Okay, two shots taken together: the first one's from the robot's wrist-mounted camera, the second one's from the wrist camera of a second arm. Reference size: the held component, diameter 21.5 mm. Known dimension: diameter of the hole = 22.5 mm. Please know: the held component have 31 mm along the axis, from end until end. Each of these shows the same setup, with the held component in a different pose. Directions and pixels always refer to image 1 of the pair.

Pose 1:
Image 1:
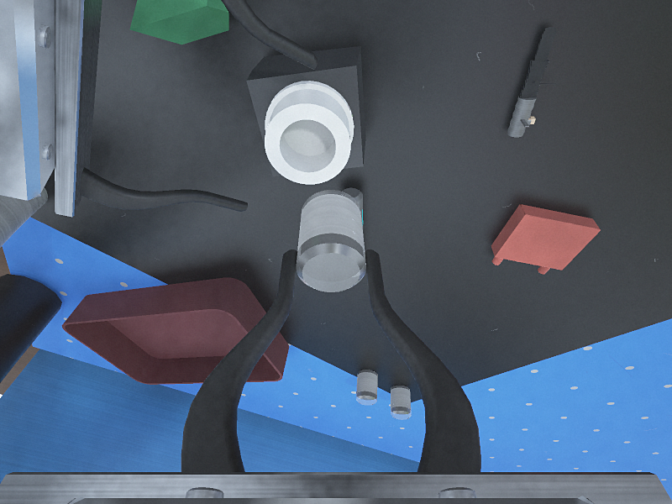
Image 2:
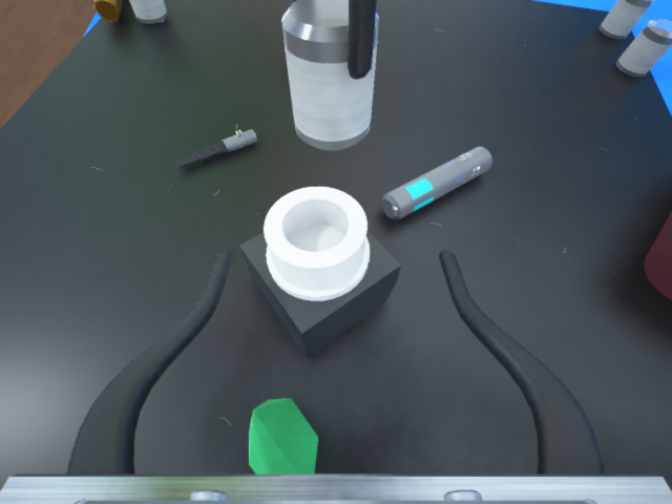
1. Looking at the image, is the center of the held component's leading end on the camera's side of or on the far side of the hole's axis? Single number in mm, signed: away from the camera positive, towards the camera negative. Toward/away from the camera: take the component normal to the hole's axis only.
12
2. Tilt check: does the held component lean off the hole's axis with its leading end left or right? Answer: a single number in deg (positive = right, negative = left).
0
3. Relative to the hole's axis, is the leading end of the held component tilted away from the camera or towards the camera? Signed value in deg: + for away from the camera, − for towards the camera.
0
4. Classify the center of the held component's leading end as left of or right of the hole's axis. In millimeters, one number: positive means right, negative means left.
10

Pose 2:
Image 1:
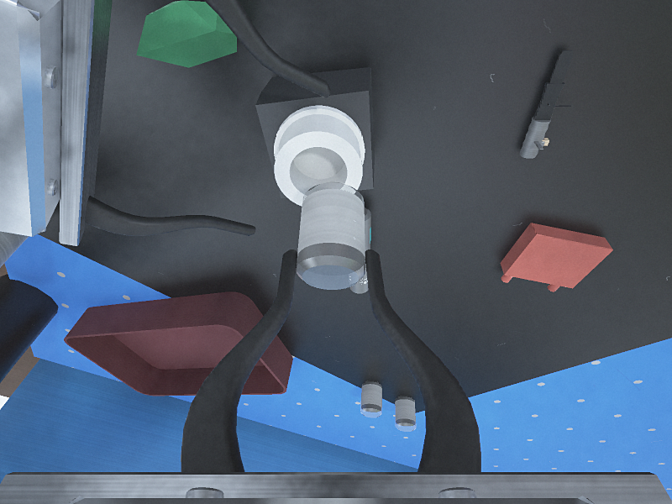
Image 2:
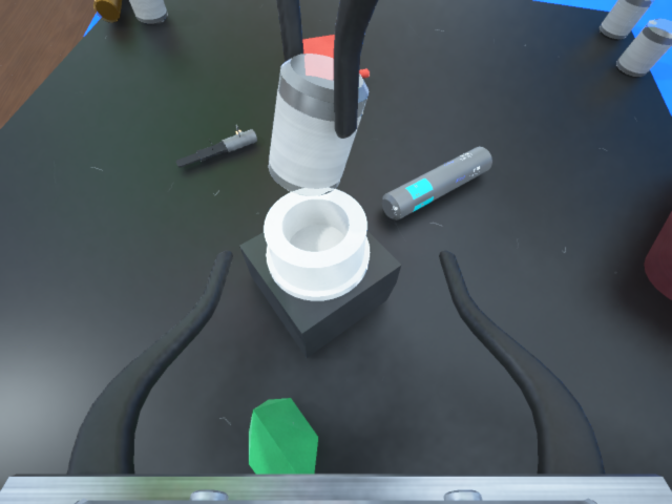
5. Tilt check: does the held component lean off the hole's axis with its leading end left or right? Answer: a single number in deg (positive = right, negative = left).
1
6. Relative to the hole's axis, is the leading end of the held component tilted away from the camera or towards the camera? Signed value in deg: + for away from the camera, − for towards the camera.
-16
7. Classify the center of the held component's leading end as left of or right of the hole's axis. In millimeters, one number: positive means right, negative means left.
6

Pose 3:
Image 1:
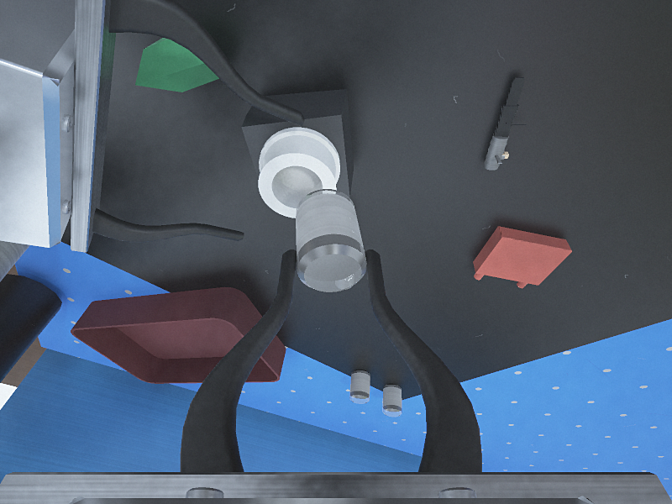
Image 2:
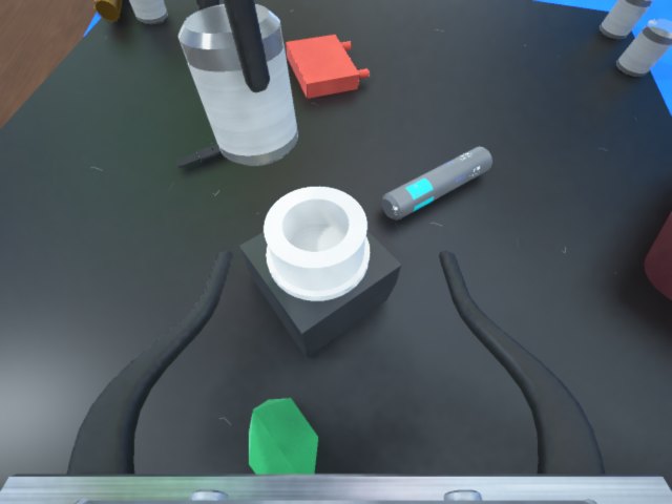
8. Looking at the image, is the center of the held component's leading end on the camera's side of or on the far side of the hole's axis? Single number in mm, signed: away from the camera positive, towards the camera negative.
-10
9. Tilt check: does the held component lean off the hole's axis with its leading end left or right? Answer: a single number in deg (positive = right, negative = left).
-5
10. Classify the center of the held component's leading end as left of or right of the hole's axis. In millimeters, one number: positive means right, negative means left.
12
